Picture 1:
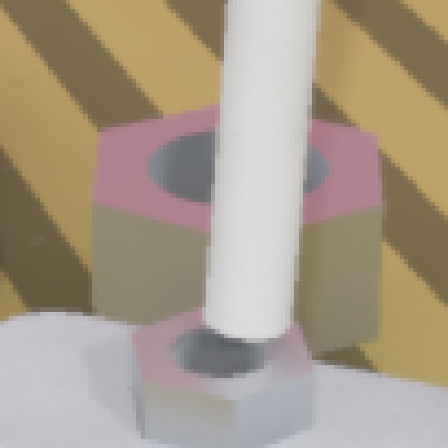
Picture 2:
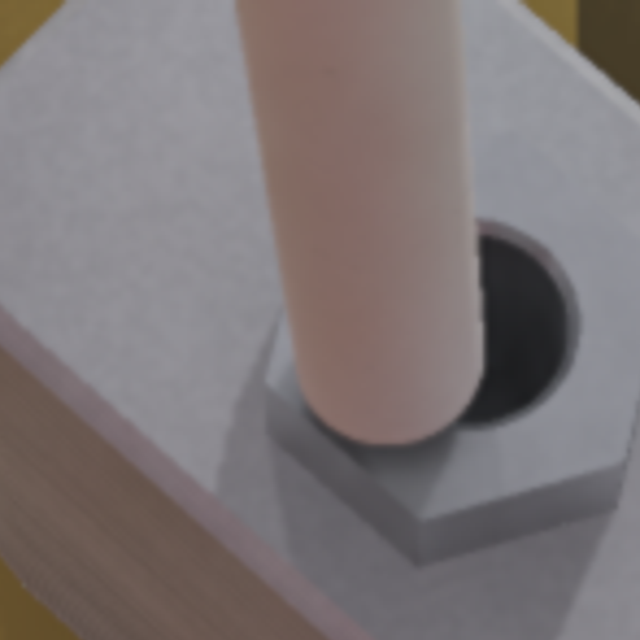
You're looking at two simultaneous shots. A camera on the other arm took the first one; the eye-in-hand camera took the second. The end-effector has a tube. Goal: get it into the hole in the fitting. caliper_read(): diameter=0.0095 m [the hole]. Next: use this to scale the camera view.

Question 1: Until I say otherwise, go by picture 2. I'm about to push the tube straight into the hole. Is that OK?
Not yet. Swing the tube's rear end 4° right, pivoting on its bottom. Shift the tube 3.5 mm right and 2.5 mm away from the camera. Then guide it straight in.
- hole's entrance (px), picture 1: [221, 351]
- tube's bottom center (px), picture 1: [248, 319]
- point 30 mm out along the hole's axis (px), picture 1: [223, 74]
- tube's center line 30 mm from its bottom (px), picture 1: [270, 41]
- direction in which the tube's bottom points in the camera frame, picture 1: [-0.06, 0.89, 0.45]
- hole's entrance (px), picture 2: [468, 323]
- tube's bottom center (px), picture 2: [389, 355]
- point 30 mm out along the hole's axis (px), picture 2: [493, 50]
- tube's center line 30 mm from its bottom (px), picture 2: [357, 80]
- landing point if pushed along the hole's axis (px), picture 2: [388, 368]
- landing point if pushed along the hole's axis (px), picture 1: [247, 334]
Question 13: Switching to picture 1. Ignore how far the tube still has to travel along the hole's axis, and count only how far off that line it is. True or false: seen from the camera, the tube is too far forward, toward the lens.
False
